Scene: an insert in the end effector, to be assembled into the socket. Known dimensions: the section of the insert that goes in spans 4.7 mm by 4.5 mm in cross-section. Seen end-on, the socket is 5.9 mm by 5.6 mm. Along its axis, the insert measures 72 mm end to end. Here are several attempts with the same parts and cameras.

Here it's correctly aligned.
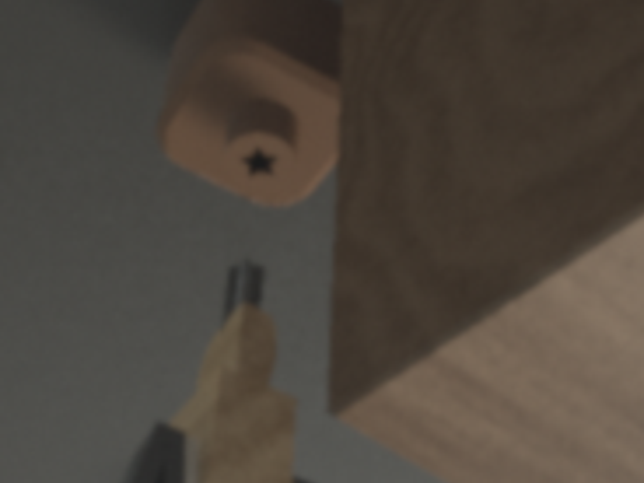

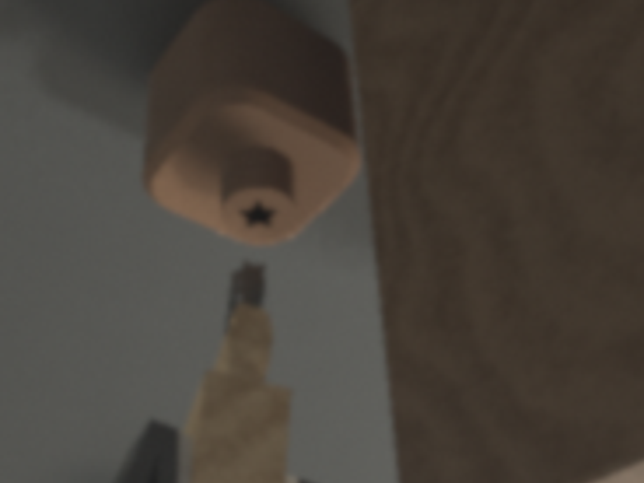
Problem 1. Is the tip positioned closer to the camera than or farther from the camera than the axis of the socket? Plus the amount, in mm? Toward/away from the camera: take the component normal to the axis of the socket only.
1.0 mm closer
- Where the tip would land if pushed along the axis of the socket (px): [250, 210]

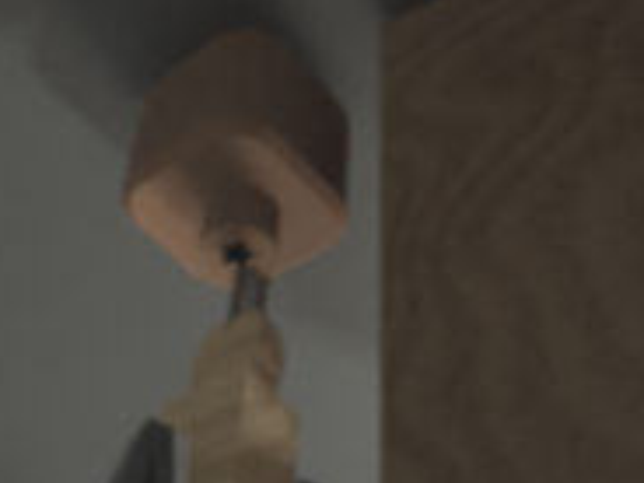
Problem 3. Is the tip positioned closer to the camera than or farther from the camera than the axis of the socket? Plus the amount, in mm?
0.7 mm farther
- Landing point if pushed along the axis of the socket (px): [252, 260]

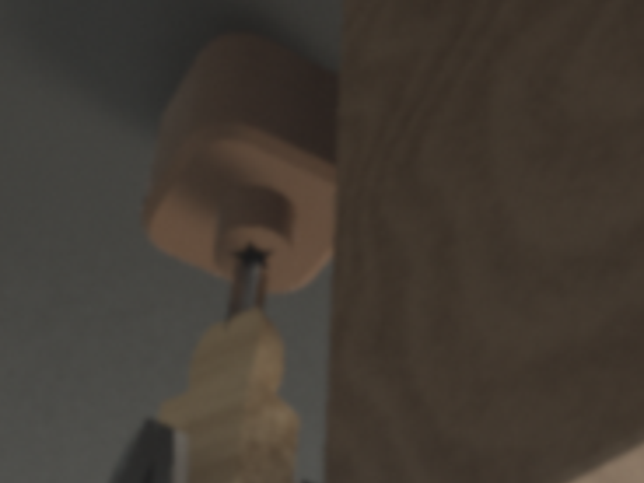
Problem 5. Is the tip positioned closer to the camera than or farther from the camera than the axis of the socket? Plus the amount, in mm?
1.7 mm farther
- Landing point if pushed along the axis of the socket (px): [250, 266]

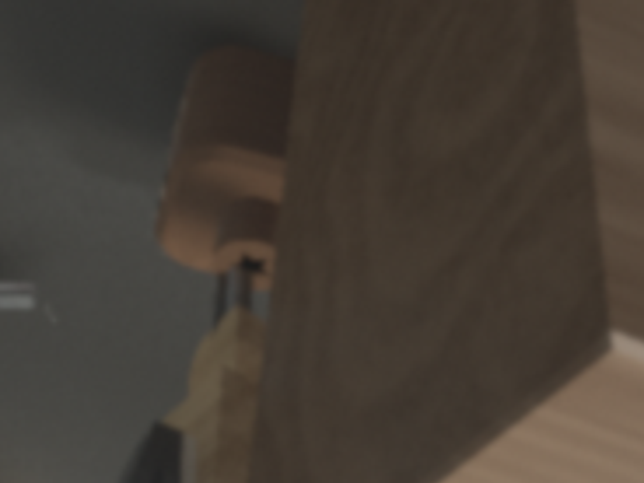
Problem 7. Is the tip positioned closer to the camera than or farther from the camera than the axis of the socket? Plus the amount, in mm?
4.0 mm closer
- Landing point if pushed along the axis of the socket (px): [240, 245]

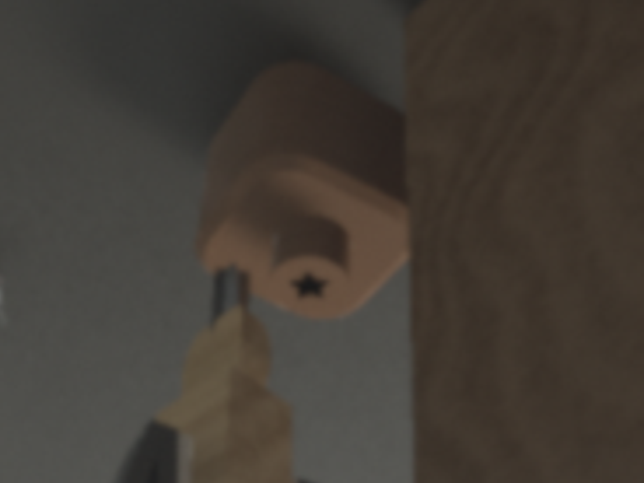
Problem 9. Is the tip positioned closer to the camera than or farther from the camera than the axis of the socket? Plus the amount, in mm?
1.2 mm closer
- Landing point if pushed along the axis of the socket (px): [232, 272]

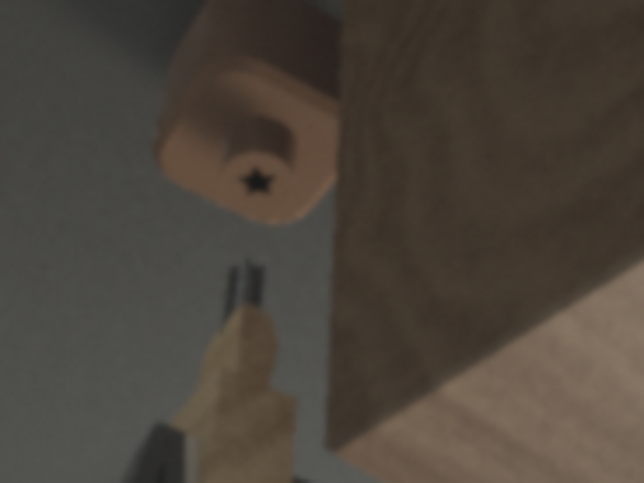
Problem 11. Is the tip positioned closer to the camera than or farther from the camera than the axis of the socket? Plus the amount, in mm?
0.0 mm
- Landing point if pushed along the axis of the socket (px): [258, 182]

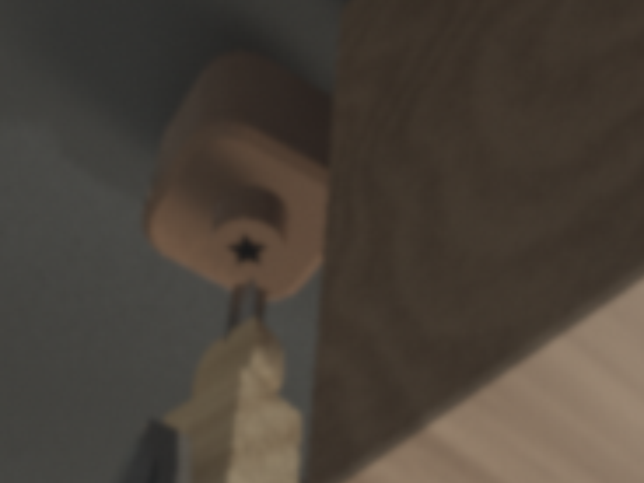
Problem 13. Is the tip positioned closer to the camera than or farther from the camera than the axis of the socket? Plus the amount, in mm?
1.0 mm farther
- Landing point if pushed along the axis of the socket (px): [254, 257]
